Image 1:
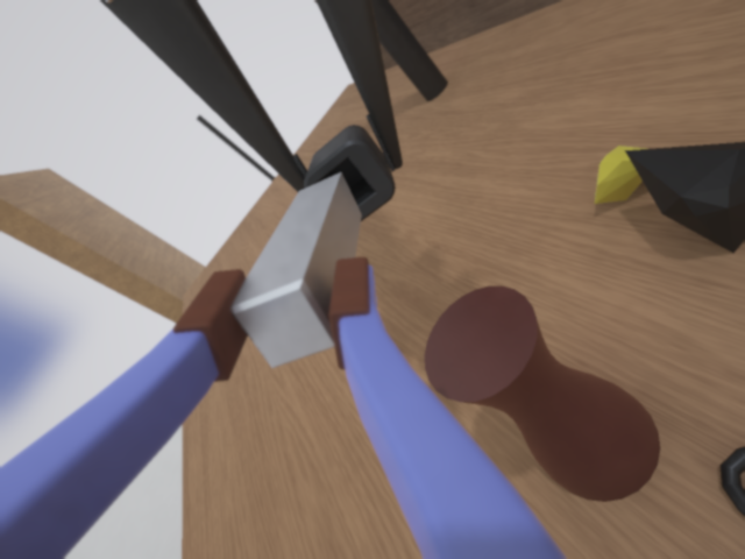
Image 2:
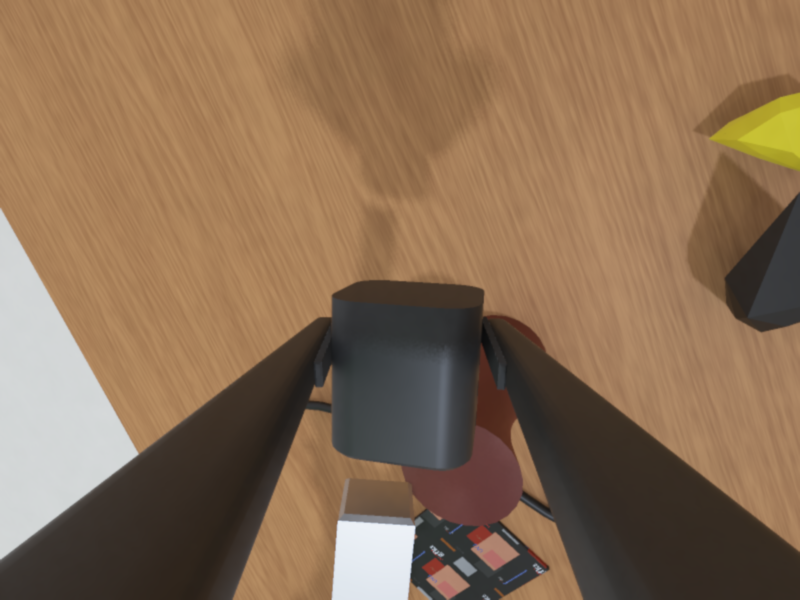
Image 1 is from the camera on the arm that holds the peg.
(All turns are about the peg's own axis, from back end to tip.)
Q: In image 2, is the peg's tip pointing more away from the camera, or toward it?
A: Toward

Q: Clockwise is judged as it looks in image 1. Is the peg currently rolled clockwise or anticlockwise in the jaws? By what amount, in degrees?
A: 18.4° anticlockwise

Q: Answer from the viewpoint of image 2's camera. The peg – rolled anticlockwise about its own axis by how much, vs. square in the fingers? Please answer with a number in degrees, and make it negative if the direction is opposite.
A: -18.4
